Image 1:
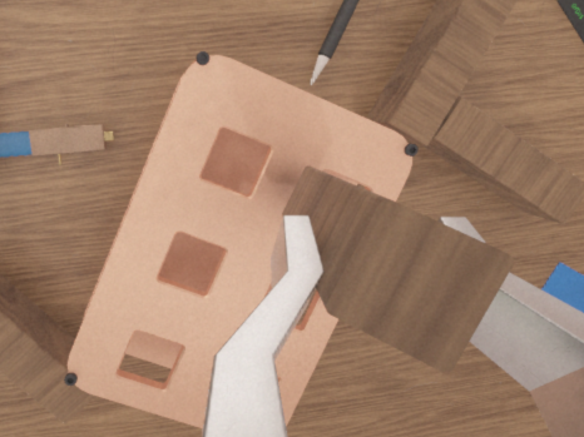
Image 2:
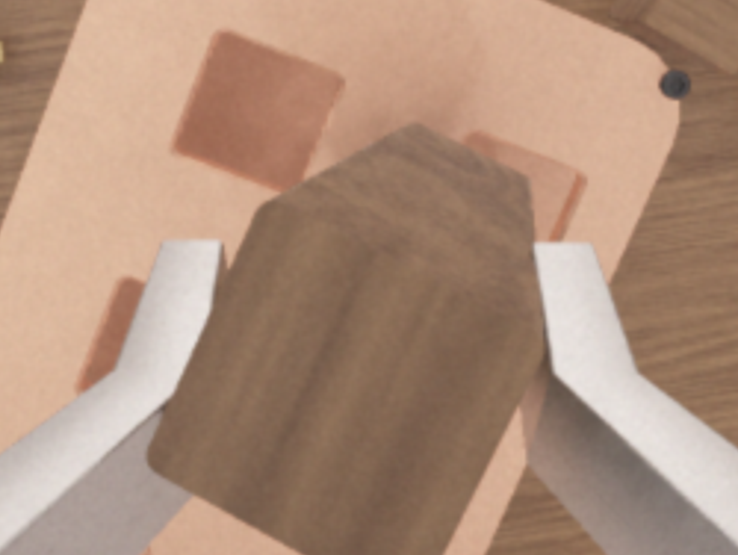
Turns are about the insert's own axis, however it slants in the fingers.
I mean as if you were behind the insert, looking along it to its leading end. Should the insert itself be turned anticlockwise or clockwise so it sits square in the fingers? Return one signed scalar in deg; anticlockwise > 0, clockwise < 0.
25

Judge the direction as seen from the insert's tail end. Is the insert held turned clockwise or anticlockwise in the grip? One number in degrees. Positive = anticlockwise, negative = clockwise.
-25
